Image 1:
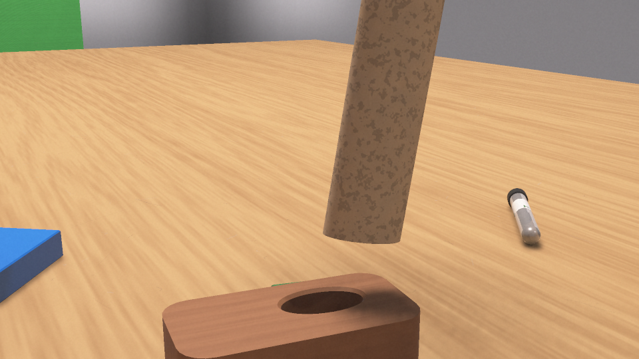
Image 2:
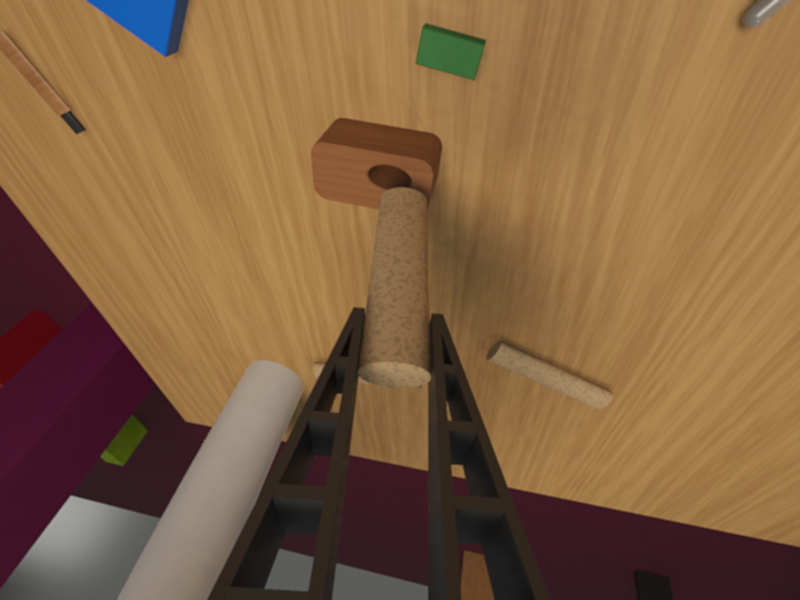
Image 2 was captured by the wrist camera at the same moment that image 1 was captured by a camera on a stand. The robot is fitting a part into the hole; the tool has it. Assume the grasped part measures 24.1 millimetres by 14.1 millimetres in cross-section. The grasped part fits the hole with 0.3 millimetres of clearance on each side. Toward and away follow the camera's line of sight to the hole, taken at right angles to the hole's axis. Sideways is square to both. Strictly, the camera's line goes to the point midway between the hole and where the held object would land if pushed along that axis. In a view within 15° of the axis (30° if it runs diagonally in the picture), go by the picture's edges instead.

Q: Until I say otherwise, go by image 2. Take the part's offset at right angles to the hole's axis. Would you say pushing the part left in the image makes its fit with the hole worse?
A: No
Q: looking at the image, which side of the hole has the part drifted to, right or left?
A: right
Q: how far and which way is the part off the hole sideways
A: 12 mm right
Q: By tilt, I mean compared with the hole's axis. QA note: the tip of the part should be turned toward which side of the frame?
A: Right
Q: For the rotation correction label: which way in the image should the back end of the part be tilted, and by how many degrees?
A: Left, 9.6°
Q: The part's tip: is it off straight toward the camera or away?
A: Away, by 4.7°.
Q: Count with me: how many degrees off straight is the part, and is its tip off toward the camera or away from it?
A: 4.7 degrees, away from the camera.
